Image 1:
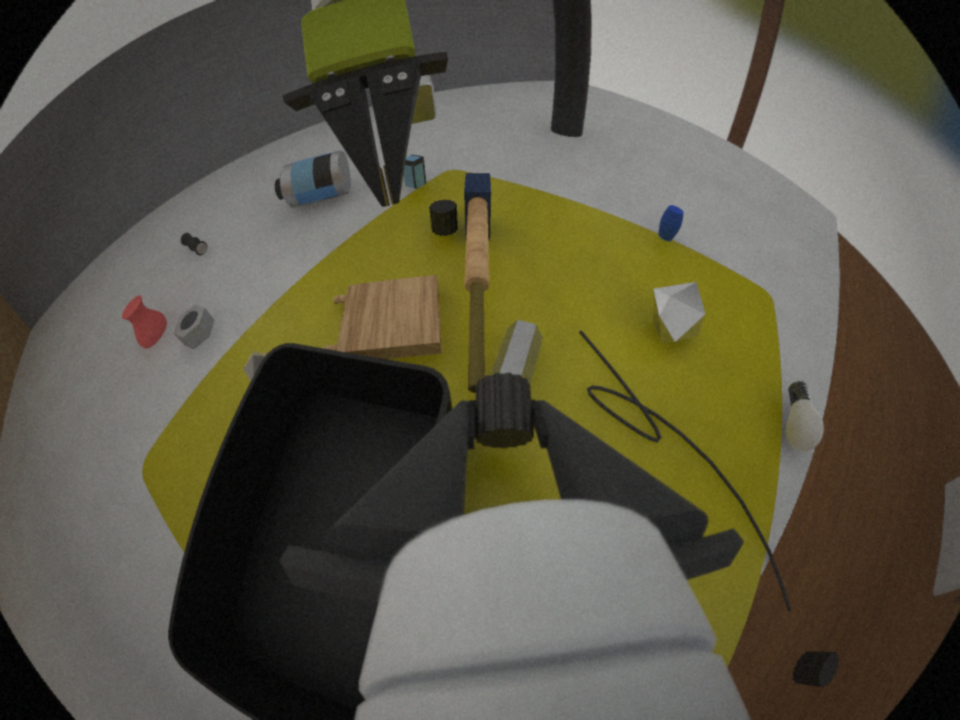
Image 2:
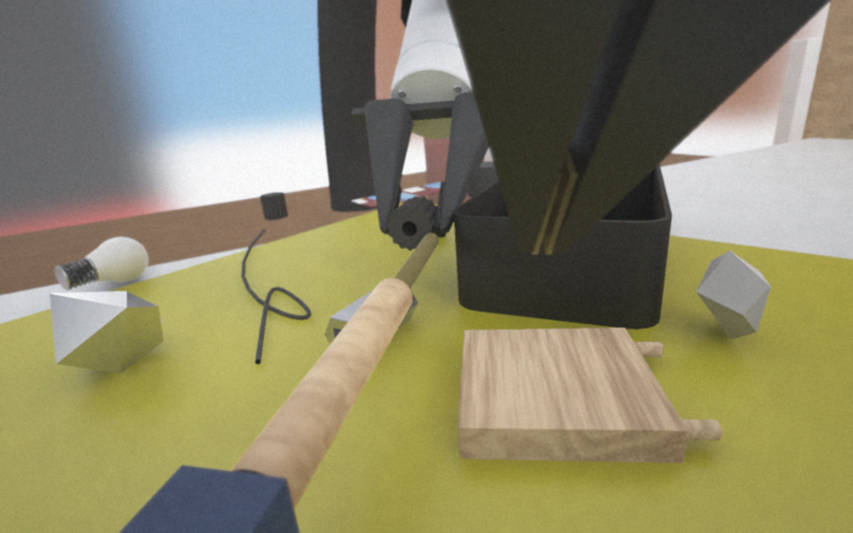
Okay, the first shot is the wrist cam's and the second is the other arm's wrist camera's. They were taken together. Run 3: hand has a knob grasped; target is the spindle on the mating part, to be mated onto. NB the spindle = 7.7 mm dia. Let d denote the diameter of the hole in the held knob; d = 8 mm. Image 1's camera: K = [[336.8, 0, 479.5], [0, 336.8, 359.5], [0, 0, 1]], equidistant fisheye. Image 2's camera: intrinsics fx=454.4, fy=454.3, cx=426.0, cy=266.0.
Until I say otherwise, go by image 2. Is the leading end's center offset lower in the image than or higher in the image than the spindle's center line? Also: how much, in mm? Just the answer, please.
higher, 4.6 mm
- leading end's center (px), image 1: (502, 386)
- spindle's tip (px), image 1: (476, 389)
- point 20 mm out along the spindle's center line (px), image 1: (476, 431)
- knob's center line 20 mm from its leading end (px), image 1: (504, 430)
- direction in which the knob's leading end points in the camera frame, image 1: [0.00, -0.83, 0.55]
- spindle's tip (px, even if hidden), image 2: (431, 240)
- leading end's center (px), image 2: (409, 228)
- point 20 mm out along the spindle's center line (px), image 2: (439, 228)
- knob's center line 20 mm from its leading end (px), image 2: (418, 218)
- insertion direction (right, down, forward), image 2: [-0.22, 0.36, -0.91]
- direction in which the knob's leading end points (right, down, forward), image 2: [-0.22, 0.35, -0.91]
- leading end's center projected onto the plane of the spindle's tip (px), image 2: (408, 229)
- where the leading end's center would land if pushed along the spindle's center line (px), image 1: (502, 383)
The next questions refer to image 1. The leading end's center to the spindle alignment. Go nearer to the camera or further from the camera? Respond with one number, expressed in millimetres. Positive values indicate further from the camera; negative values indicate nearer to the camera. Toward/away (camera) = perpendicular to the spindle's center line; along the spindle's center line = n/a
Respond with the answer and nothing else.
5.1
